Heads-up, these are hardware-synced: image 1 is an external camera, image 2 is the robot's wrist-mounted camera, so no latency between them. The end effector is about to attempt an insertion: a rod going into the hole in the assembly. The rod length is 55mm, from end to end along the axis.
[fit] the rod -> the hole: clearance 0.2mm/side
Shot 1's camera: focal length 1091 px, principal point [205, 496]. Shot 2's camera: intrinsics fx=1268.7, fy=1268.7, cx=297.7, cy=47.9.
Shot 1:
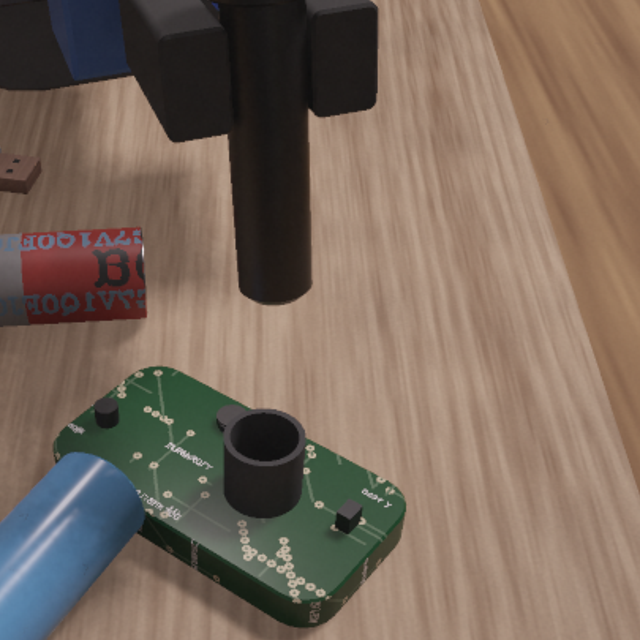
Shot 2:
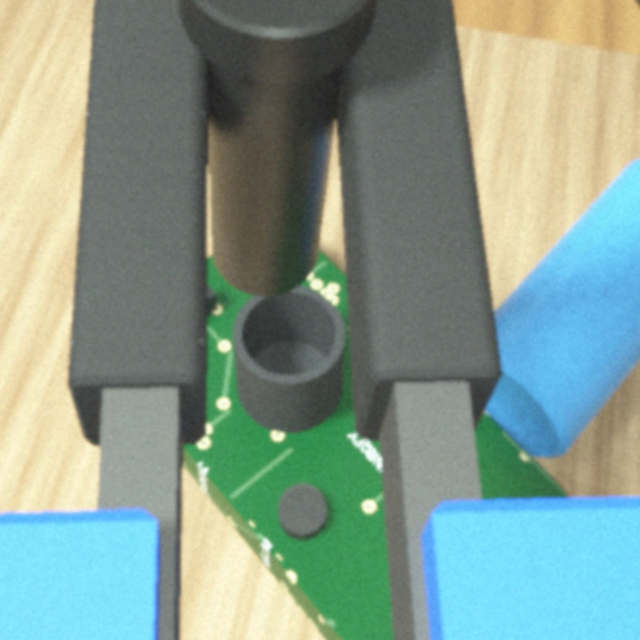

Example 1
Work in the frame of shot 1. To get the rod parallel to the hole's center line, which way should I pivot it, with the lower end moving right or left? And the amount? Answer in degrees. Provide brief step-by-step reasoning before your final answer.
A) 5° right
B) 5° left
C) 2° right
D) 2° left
Lower end at [275, 291]
30 mm back along its center line: [267, 115]
If it were straight, that would be at [283, 126]
The difference has a component of 16.4 px left
At about 6.69 px/mm, that's 16.4 / 6.69 = 2.5 mm
Its rear end leans asin(2.5 / 30) = 5° that way, so its lower end points right
Answer: B
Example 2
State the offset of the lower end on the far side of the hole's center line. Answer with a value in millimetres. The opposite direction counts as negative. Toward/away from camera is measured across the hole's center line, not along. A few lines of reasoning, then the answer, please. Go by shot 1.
Shot 1: lower end at [275, 291], hole at [264, 436]
Shot 2: lower end at [265, 251], hole at [288, 332]
Let g be the gap along the axis, d the offset away from shot 1's camera, and s the offset to the right in shot 1
s ≈ 0.8 mm
In shot 1 it looks 24.5 mm out along the axis: 0.72 g + 0.7 d = 24.5
In shot 2 it looks 9.2 mm out along the axis: 0.51 g - 0.83 d + 0.24 s = 9.2
Solving: g = 27.9 mm, d = 6.3 mm
Answer: +6.3
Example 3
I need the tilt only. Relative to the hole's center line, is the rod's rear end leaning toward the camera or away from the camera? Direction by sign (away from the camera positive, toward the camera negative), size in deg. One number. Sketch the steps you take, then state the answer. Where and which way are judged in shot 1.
Lower end at [275, 291]
30 mm back along its center line: [267, 115]
If it were straight, that would be at [283, 126]
The difference has a component of 12.6 px away from the camera
At about 3.37 px/mm, that's 12.6 / 3.37 = 3.7 mm
Its rear end leans asin(3.7 / 30) = 7° that way, so its lower end points toward the camera
Answer: +7
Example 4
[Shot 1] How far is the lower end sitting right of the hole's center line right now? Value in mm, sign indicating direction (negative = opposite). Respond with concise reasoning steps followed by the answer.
Lower end at [275, 291], hole at [264, 436]
Gap along the axis ≈ 28.1 mm
Pushed straight in, it lands at [270, 413]
Its miss has a component of 4.6 px right
Scale that way ≈ 5.4 px/mm
Offset = 4.6 / 5.4 = 0.9 mm
Answer: +0.9
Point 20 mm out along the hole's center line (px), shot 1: [268, 352]
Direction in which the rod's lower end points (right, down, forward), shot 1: [0.08, 0.76, 0.64]
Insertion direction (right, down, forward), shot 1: [0.01, 0.68, 0.74]
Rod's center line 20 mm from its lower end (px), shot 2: [269, 166]
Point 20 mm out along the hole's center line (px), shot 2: [287, 249]
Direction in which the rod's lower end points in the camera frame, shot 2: [-0.04, 0.57, 0.82]
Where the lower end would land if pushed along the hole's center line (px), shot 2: [270, 372]
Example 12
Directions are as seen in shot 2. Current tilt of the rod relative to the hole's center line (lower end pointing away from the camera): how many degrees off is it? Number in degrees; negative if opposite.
+8
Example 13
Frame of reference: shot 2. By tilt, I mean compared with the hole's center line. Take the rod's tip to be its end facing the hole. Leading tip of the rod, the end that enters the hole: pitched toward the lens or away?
Away
